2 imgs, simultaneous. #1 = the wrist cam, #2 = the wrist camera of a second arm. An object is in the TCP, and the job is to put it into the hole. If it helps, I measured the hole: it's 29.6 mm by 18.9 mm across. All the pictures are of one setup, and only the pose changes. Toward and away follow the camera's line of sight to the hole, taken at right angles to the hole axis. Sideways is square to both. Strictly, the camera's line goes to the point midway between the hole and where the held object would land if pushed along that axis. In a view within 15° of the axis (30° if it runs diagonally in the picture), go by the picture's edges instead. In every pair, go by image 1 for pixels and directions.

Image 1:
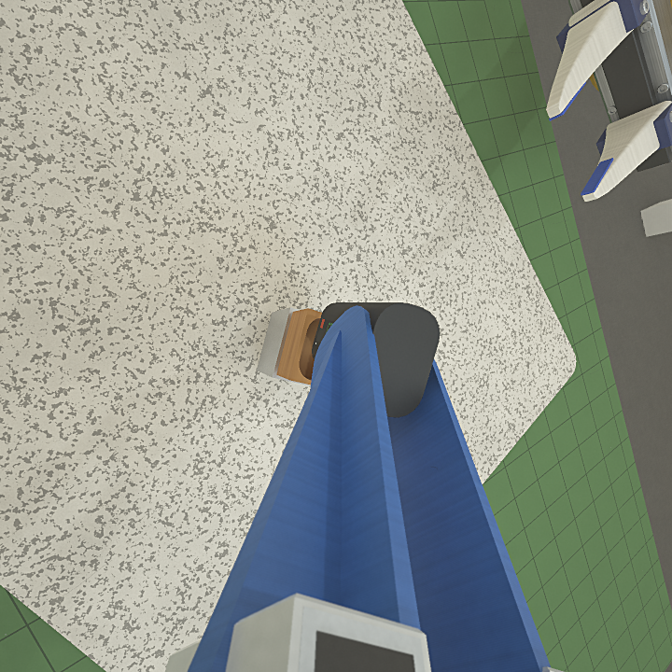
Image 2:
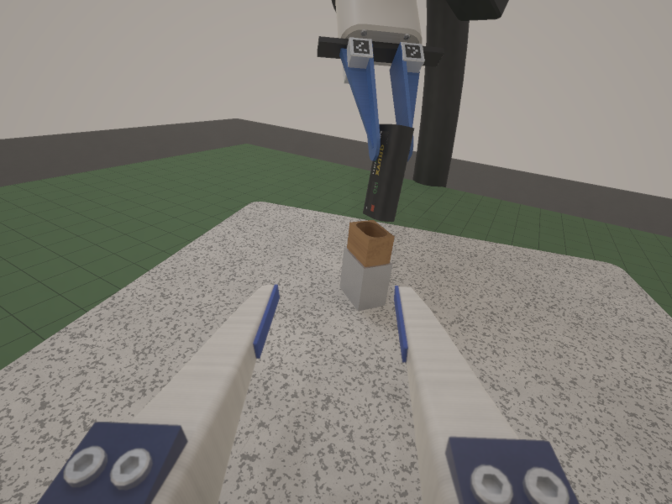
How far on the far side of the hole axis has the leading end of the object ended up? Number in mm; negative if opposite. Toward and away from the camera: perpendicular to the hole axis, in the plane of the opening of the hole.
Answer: 1
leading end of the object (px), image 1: (336, 336)

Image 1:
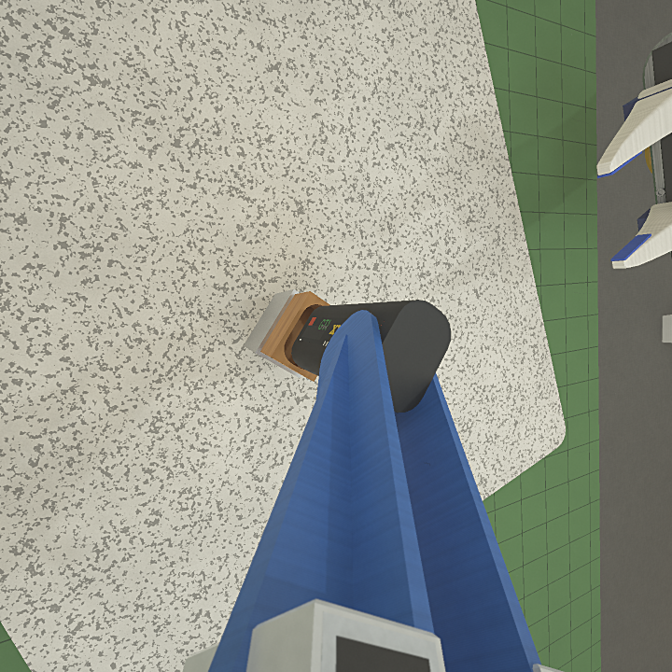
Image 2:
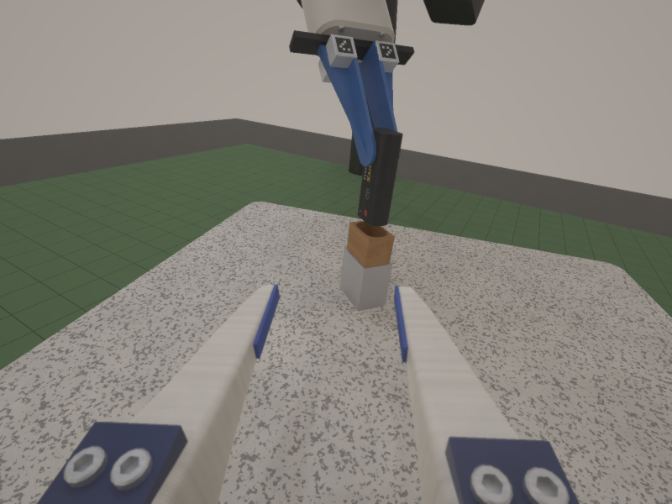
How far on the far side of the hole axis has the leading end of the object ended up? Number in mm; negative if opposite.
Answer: 0
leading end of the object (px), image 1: (319, 339)

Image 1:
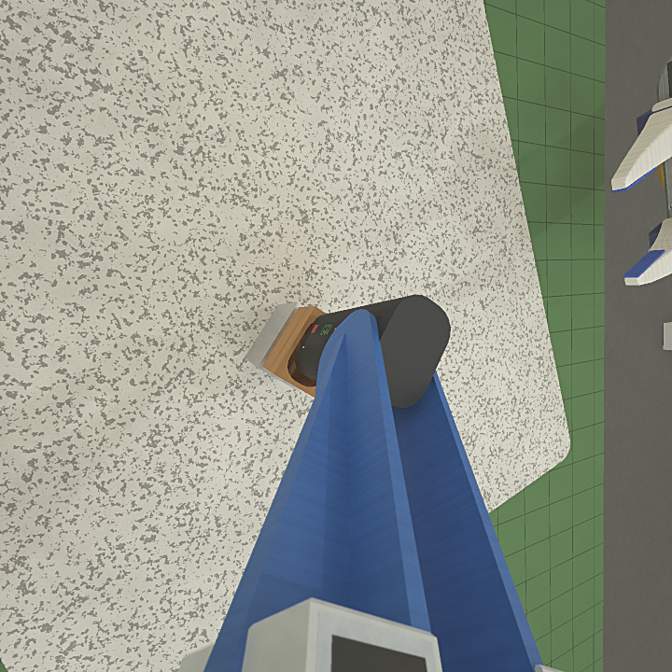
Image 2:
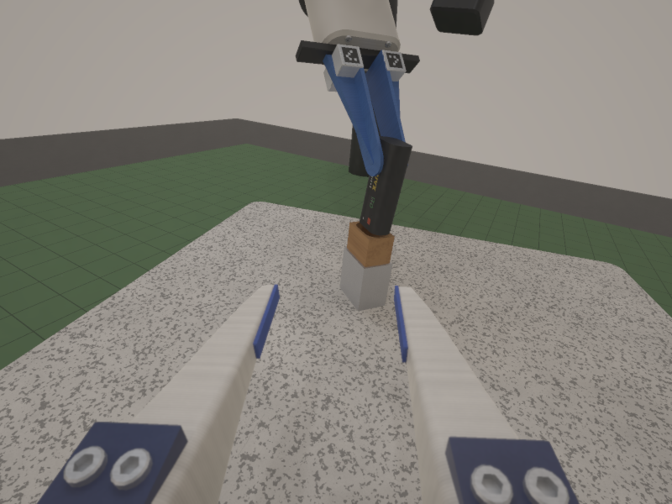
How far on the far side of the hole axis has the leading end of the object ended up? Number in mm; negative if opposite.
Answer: 1
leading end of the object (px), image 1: (322, 347)

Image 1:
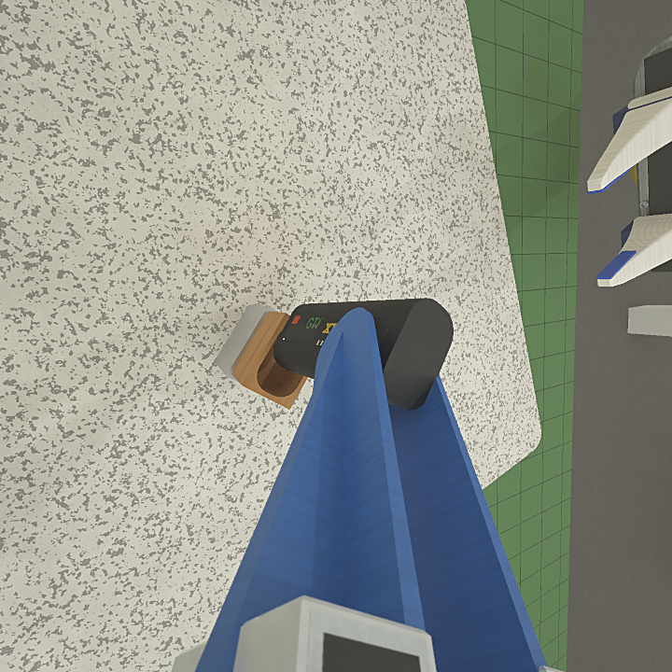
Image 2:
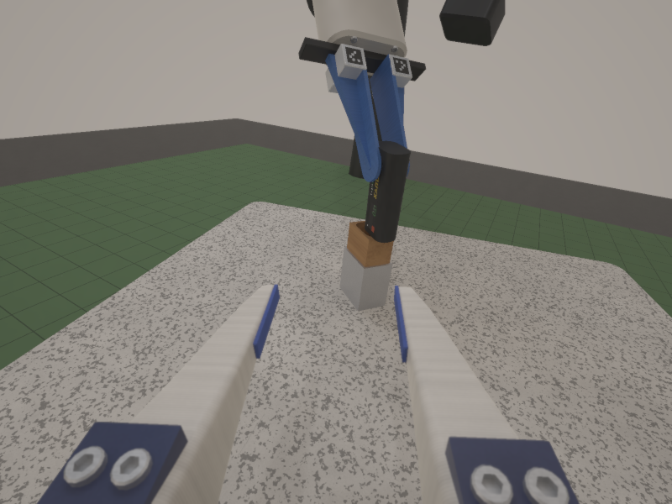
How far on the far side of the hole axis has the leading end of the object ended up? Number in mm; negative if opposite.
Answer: 1
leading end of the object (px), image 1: (301, 337)

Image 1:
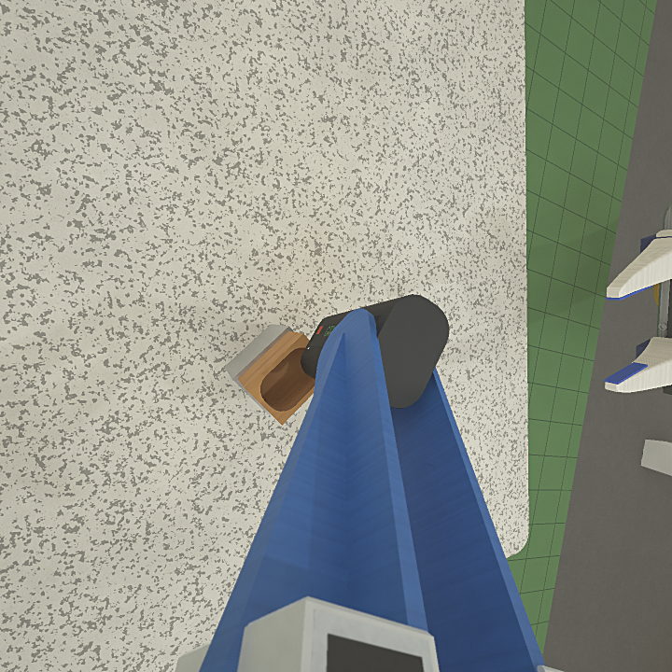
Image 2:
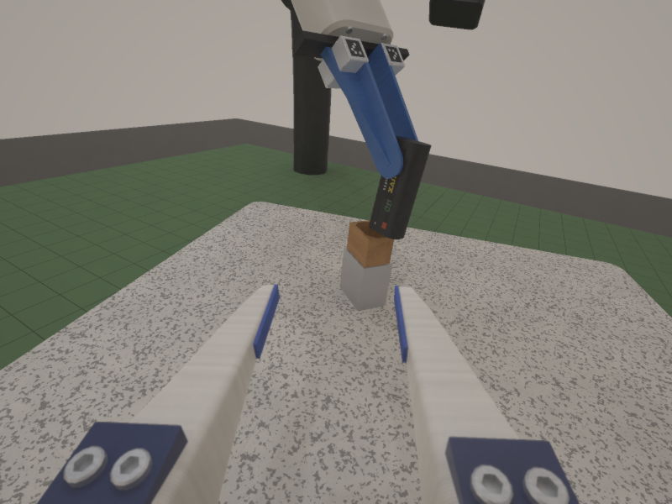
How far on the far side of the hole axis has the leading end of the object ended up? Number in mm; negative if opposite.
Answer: 7
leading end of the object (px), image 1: (328, 348)

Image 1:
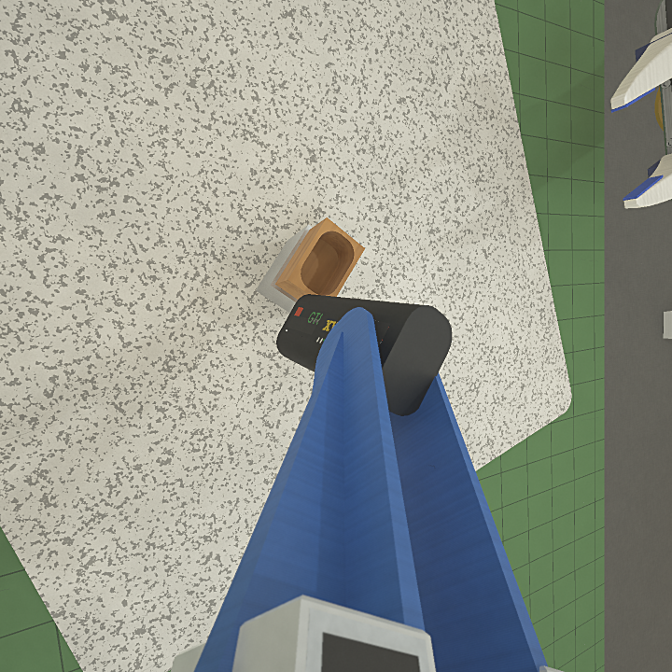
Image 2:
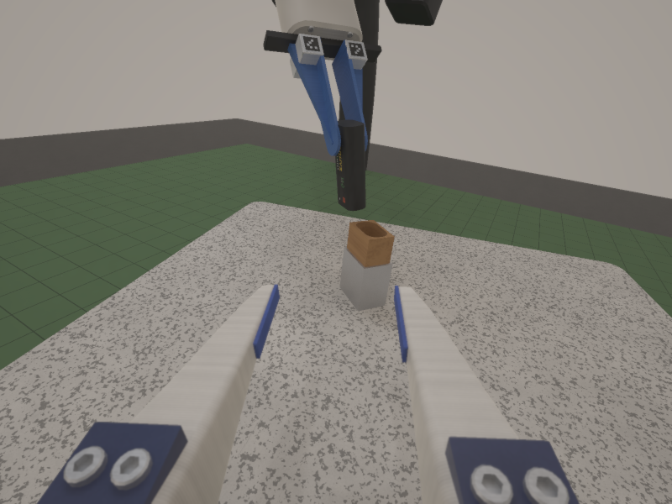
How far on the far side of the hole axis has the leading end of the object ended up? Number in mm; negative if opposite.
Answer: -19
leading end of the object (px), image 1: (304, 328)
